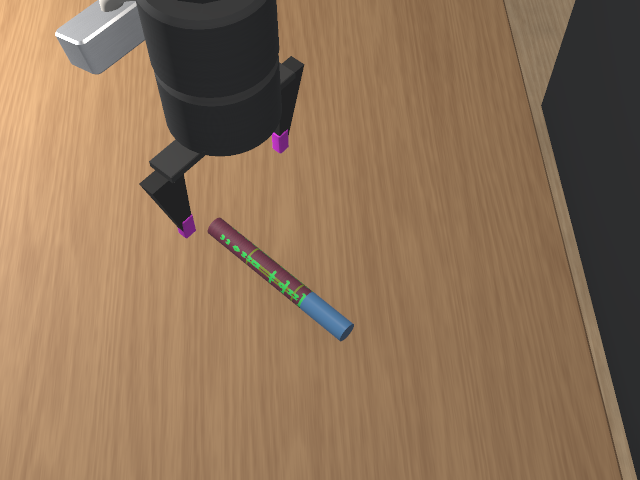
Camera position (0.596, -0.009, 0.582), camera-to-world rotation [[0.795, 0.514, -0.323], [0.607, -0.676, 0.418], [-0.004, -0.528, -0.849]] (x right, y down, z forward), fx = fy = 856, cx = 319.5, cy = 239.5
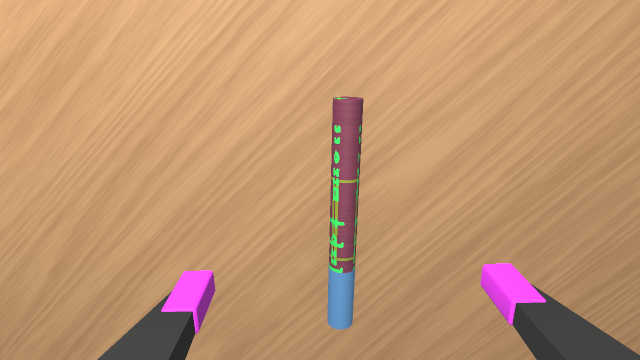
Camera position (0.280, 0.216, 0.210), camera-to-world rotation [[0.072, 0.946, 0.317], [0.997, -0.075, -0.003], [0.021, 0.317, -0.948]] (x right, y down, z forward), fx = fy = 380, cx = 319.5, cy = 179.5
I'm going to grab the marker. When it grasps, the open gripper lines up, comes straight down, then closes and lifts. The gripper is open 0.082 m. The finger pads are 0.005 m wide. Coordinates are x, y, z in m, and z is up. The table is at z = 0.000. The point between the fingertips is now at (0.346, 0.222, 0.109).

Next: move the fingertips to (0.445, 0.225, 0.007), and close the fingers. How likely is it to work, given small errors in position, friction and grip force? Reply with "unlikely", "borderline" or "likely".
borderline
